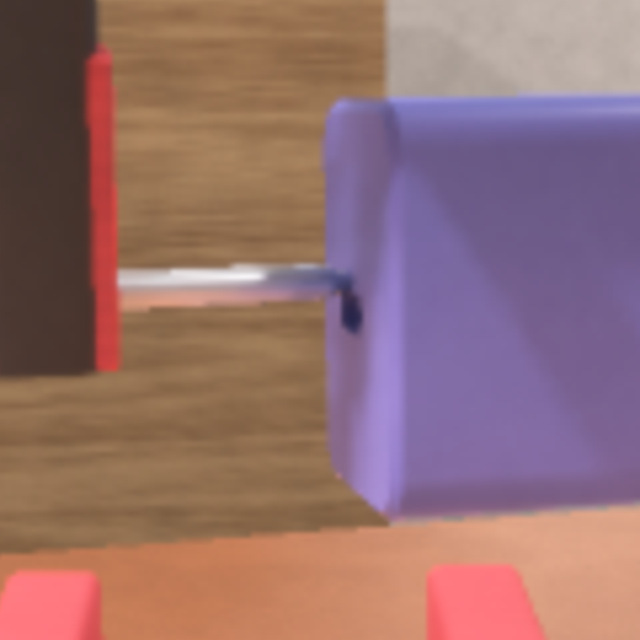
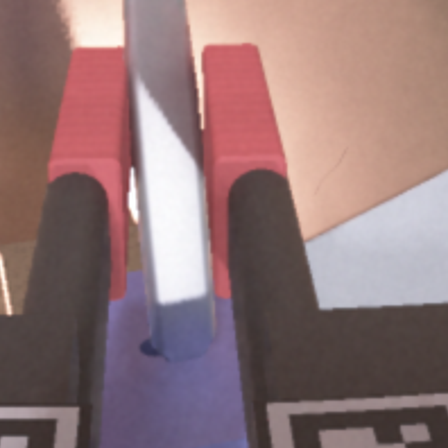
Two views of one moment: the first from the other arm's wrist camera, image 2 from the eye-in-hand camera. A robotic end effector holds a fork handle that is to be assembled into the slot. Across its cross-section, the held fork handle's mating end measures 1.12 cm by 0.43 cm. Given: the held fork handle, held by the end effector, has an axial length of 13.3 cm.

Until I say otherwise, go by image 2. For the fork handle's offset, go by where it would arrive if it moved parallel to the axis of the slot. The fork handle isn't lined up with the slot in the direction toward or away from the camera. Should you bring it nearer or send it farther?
Farther

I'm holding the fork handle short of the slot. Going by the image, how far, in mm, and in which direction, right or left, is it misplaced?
1.5 mm, right

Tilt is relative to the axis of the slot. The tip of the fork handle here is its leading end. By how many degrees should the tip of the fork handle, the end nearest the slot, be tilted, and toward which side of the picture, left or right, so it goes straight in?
1.8° to the left

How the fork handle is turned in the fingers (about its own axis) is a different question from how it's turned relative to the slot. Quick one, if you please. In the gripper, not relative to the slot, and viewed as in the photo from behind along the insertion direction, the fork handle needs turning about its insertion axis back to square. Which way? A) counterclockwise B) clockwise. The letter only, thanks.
B
